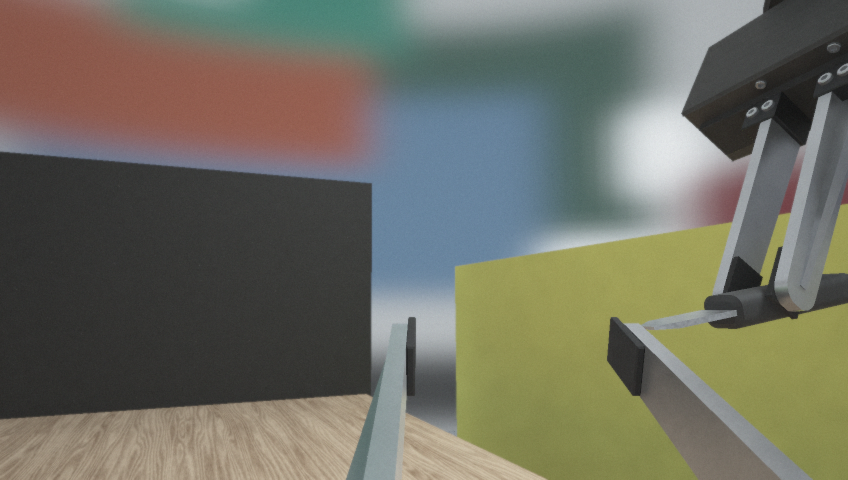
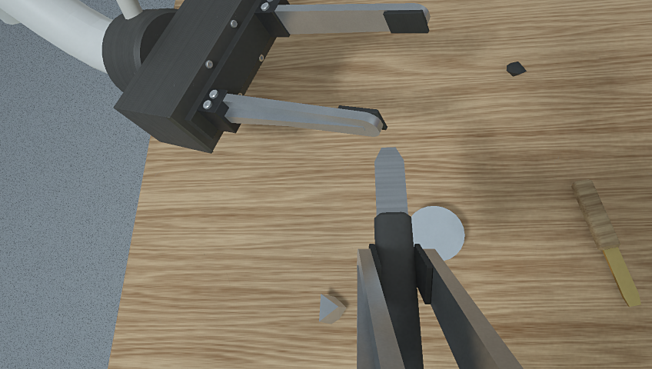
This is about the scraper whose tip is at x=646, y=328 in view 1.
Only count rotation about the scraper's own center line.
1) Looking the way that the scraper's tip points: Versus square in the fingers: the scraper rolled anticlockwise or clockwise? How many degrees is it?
7 degrees anticlockwise
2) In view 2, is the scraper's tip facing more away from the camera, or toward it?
away
